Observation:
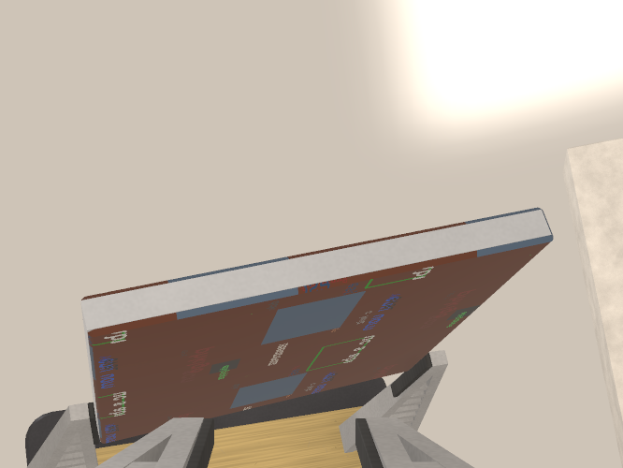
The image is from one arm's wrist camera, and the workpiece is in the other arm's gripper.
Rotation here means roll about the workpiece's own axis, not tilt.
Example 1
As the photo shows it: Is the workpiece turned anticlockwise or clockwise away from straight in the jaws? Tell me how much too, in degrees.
4.6° anticlockwise
